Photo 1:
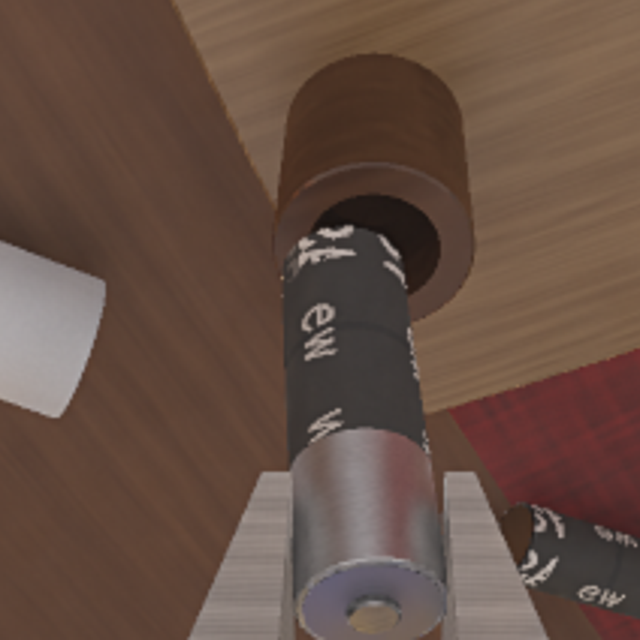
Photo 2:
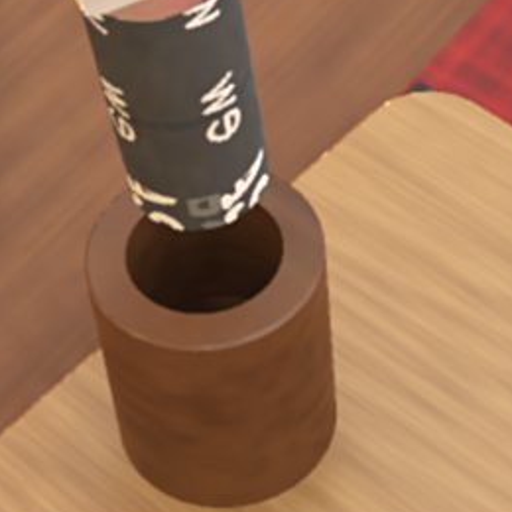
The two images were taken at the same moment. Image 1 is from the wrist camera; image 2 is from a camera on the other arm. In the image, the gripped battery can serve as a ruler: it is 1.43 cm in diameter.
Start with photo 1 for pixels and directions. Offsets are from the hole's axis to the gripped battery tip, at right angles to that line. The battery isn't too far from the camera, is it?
No, it isn't.
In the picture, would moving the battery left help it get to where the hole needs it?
No
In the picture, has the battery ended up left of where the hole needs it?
Yes
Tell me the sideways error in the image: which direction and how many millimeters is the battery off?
Left, 3.7 mm
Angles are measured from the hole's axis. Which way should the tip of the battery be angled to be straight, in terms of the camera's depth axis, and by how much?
Away from the camera, 4.3°
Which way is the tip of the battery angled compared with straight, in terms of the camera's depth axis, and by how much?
Toward the camera, 4.3°
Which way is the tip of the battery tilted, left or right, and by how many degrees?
Left, 4.6 degrees
